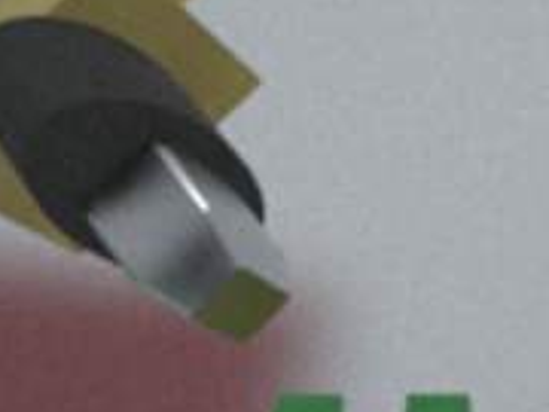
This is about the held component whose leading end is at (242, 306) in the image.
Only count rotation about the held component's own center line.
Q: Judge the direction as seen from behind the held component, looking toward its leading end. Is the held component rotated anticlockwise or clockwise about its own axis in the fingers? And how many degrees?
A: Anticlockwise, 6°
